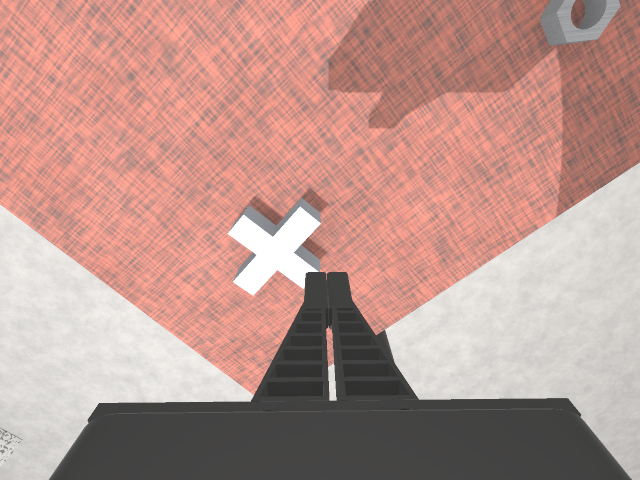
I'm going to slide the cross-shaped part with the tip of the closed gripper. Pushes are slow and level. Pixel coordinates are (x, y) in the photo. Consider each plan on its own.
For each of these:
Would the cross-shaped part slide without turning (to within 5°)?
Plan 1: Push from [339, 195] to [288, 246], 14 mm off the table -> No
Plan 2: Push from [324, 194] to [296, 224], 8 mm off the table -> Yes
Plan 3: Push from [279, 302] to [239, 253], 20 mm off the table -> No
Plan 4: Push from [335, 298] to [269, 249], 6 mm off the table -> No
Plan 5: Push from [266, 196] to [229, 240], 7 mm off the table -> No
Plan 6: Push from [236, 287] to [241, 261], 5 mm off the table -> No
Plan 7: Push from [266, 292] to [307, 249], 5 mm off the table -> No
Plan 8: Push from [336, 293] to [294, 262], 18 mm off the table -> Yes
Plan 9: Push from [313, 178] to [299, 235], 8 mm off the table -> No
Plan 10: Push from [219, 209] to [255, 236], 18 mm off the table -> Yes
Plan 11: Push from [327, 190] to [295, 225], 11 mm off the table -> Yes
